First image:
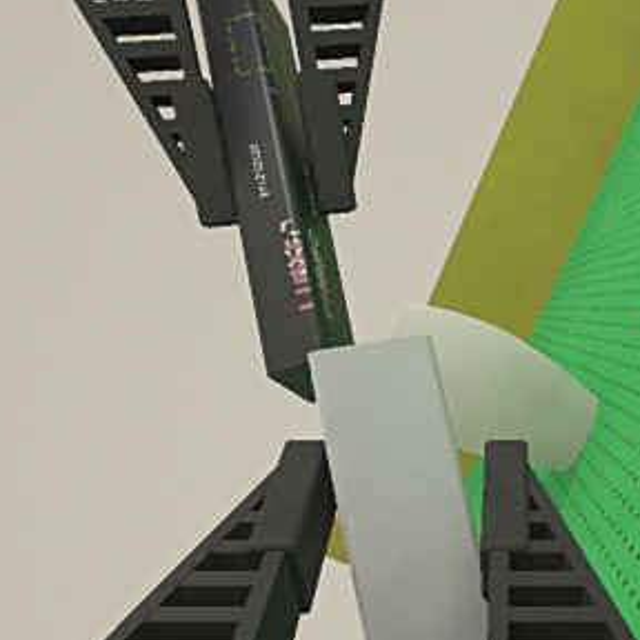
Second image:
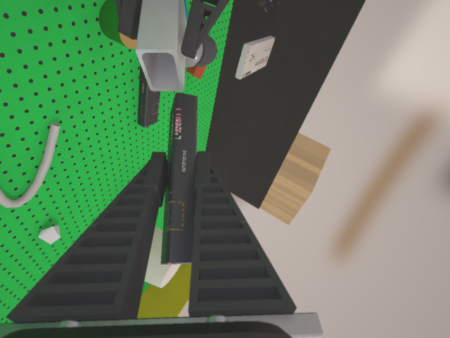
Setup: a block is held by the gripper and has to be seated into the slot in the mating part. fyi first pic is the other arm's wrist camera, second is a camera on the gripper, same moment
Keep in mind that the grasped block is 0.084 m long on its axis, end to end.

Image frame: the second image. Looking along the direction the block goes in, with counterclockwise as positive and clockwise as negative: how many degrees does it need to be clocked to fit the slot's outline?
18°
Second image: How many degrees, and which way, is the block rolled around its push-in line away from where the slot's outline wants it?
18° clockwise.
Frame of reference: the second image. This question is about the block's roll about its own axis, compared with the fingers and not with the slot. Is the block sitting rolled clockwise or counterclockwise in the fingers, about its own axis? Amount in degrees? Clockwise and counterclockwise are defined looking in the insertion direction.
clockwise, 18°
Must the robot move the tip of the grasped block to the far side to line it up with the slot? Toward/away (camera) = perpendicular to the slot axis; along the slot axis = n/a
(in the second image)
no
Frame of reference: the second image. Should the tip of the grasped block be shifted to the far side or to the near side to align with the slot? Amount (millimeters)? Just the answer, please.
near side, 17.1 mm
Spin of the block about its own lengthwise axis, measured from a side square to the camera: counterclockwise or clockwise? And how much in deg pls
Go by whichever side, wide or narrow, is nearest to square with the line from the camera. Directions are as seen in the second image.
clockwise, 9°
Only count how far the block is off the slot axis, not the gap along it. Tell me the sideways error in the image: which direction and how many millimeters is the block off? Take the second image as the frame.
Right, 11.9 mm
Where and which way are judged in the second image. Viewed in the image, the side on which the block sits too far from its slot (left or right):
Right
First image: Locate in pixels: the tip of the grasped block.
(318, 384)
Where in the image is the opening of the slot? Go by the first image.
(369, 374)
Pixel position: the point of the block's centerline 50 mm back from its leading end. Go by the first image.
(271, 148)
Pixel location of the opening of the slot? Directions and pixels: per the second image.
(162, 72)
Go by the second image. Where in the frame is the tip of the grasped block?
(183, 105)
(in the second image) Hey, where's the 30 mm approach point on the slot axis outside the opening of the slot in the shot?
(158, 124)
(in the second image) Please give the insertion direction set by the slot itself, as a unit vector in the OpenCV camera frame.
[-0.02, -0.93, 0.36]
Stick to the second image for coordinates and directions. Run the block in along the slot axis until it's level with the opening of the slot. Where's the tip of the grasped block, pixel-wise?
(183, 96)
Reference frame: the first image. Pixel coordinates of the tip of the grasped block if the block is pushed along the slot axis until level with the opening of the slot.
(325, 415)
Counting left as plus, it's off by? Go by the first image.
9.0 mm
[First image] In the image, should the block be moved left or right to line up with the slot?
Right
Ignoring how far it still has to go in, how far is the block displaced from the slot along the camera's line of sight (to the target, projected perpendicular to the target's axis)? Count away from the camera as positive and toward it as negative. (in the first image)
+18.7 mm
